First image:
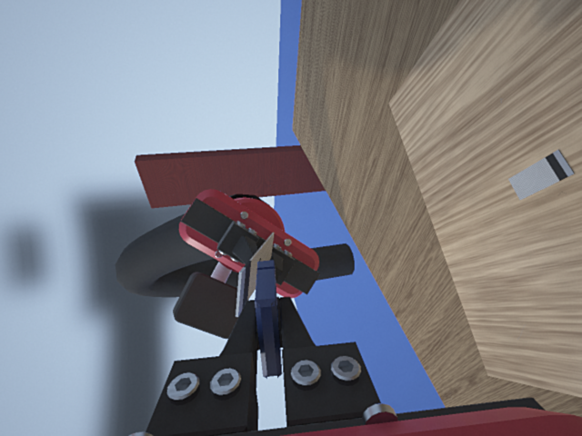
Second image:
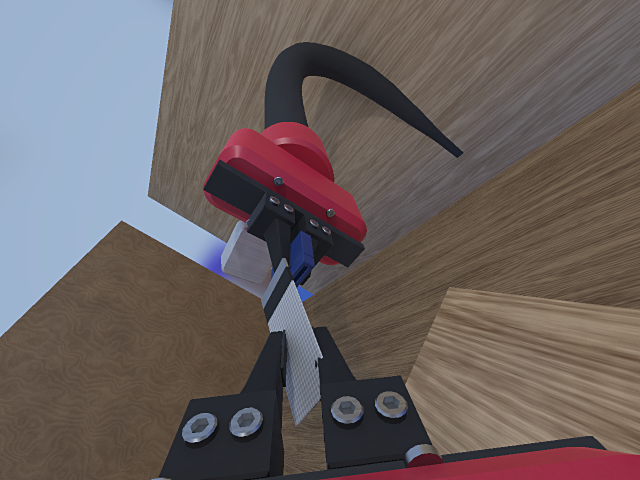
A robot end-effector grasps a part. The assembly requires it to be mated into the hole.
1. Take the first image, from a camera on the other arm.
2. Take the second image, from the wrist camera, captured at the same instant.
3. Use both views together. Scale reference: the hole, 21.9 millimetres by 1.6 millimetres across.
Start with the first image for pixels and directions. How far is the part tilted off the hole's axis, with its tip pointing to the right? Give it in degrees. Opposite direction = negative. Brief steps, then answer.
Tip at [238, 295]
30 mm back along its center line: [263, 261]
If it were straight, that would be at [244, 261]
The difference has a component of 18.8 px to the right
At about 2.01 px/mm, that's 18.8 / 2.01 = 9.4 mm
Its tail end leans asin(9.4 / 30) = 18° that way, so its tip points to the left
Answer: -18
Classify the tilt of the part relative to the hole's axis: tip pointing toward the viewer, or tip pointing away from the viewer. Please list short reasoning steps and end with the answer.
Tip at [238, 295]
30 mm back along its center line: [263, 261]
If it were straight, that would be at [244, 261]
The difference has a component of 2.9 px toward the viewer
At about 1.8 px/mm, that's 2.9 / 1.8 = 1.6 mm
Its tail end leans asin(1.6 / 30) = 3° that way, so its tip points away from the viewer
Answer: Away
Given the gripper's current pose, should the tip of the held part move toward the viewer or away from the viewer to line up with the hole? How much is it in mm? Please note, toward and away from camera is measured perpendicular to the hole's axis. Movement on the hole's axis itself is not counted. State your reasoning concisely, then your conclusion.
Tip at [238, 295], hole at [268, 293]
Gap along the axis ≈ 11.9 mm
Pushed straight in, it lands at [235, 314]
Its miss has a component of 22.7 px away from the viewer
Scale that way ≈ 2.42 px/mm
Offset = 22.7 / 2.42 = 9.4 mm
Answer: 9.4 mm toward
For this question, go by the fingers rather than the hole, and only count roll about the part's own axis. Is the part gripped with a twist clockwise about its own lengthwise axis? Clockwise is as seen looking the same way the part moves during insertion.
Yes
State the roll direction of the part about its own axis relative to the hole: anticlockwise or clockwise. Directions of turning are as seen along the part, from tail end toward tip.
Anticlockwise
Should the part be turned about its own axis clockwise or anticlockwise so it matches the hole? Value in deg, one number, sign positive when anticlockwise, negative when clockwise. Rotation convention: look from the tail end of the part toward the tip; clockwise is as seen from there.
-11
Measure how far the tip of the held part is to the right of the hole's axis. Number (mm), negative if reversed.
-11.1
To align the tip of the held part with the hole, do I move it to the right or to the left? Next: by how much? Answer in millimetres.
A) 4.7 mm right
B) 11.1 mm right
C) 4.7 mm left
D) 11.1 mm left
B
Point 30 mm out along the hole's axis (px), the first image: [268, 256]
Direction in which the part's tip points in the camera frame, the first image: [-0.24, 0.31, -0.92]
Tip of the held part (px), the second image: [272, 280]
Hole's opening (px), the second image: [291, 285]
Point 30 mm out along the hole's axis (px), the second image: [292, 347]
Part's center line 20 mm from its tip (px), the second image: [288, 329]
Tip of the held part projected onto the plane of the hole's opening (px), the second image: [273, 259]
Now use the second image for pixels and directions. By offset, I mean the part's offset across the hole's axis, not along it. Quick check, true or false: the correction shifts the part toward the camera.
False
